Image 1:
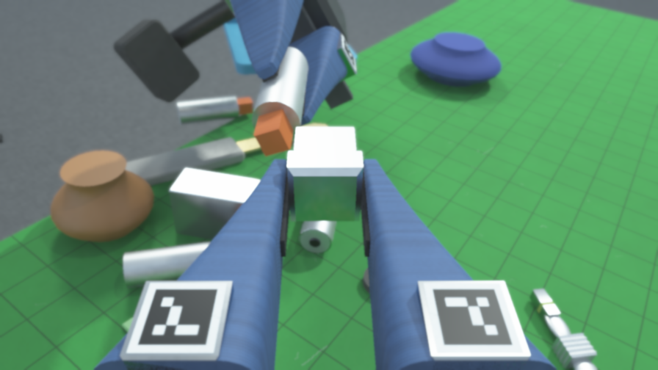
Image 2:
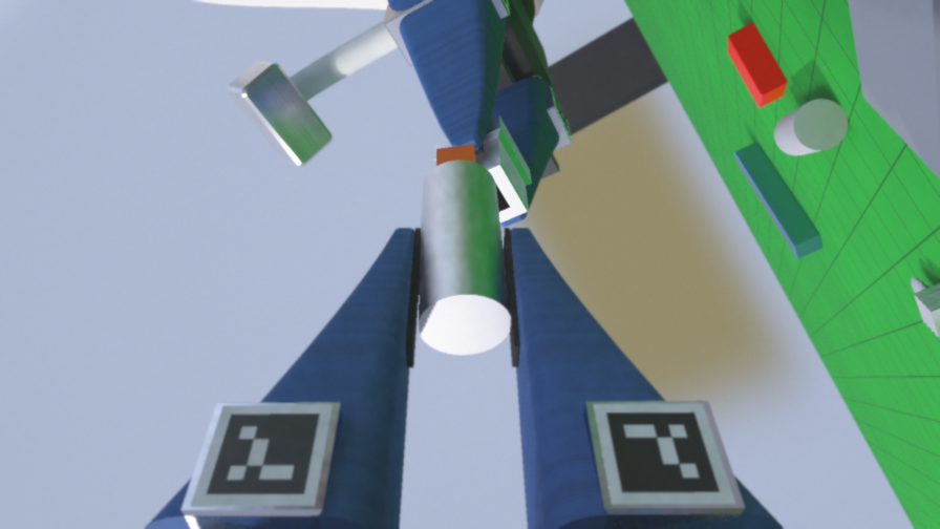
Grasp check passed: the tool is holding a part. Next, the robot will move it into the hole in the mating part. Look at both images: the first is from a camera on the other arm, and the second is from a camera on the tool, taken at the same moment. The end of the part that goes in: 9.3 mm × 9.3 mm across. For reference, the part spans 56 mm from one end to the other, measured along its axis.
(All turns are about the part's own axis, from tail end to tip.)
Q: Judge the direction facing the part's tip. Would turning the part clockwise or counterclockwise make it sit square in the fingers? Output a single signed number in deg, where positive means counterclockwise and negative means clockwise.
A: 7.6
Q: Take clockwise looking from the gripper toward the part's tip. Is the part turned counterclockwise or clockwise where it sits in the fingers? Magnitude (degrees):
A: Counterclockwise, 7.6 degrees
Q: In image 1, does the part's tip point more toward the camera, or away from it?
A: Toward
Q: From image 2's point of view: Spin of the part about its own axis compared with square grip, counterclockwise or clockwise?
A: Counterclockwise
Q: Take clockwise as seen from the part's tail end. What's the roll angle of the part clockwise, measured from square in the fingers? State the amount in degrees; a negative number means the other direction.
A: -7.6
